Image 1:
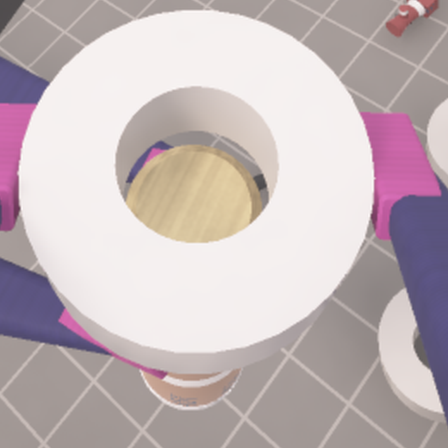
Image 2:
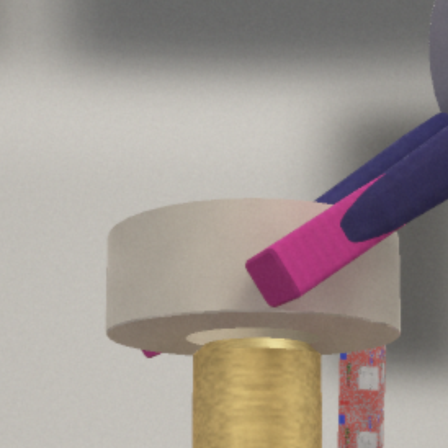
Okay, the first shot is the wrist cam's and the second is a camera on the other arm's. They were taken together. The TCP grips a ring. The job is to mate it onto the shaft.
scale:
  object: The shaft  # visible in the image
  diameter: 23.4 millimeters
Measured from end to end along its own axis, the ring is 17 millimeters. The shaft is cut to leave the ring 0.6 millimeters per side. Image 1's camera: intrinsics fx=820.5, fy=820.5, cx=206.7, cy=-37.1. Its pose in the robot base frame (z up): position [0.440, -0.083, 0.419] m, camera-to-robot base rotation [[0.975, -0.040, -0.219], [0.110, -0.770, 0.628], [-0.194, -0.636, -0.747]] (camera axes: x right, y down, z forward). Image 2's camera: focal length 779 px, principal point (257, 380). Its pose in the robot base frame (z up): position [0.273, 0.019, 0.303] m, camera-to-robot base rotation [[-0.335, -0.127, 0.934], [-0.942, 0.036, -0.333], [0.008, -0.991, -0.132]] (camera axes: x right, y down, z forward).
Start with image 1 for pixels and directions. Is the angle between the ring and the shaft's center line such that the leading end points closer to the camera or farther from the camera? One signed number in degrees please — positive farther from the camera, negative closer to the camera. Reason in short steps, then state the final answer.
If it were straight, the ring would be seen about 19° from end-on
It's seen about 19° from end-on
Its tail end leans 19 - 19 = 0°
Answer: 0
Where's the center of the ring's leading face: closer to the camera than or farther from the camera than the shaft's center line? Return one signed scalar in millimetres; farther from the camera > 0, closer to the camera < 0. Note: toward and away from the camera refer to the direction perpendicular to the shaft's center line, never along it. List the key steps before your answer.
Image 1: leading end at (196, 199), shaft at (193, 205)
Image 2: leading end at (253, 339), shaft at (257, 346)
Let g be the gap along the axis, d the offset away from image 1's camera, and s the offset to the right in image 1
s ≈ 0.3 mm
In image 1 it looks 1.0 mm out along the axis: 0.32 g + 0.95 d = 1.0
In image 2 it looks 1.3 mm out along the axis: 0.99 g + 0.06 d - 0.13 s = 1.3
Solving: g = 1.3 mm, d = 0.6 mm
Answer: 0.6
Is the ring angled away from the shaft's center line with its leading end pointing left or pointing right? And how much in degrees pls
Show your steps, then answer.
Leading end at (196, 199)
10 mm back along its center line: (196, 178)
If it were straight, that would be at (196, 178)
The difference has a component of 0.0 px left
At about 6.35 px/mm, that's 0.0 / 6.35 = 0.0 mm
Its tail end leans asin(0.0 / 10) = 0° that way
Answer: 0°
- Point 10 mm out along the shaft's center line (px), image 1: (194, 184)
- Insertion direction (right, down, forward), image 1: [-0.02, 0.57, 0.82]
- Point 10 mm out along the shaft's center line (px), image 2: (257, 292)
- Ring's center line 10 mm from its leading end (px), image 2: (253, 285)
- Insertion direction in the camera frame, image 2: [0.00, 0.99, -0.10]
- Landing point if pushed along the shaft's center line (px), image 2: (253, 346)
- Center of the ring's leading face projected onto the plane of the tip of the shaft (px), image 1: (196, 202)
